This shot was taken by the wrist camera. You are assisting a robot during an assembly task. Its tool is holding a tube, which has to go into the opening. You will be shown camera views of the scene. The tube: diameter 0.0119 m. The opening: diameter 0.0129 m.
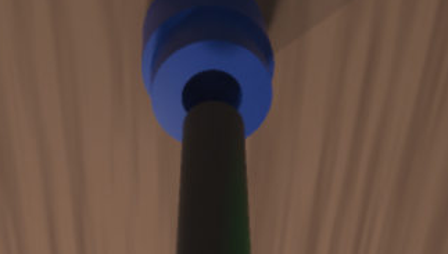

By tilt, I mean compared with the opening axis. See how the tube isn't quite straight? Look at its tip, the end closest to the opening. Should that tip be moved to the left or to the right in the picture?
Left
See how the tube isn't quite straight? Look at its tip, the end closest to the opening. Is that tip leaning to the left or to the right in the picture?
Right
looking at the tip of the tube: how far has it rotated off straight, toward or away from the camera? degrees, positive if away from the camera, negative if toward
-2.7°
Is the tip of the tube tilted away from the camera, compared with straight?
No
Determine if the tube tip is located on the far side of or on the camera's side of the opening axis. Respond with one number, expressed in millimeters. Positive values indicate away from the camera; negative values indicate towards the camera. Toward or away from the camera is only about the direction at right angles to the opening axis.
-2
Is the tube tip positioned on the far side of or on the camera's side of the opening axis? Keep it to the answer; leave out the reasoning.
Camera's side
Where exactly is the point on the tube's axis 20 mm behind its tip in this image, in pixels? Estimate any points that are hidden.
(213, 193)
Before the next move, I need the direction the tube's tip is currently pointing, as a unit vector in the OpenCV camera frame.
[0.00, -0.67, 0.74]
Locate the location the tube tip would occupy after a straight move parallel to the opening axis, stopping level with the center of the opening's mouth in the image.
(208, 88)
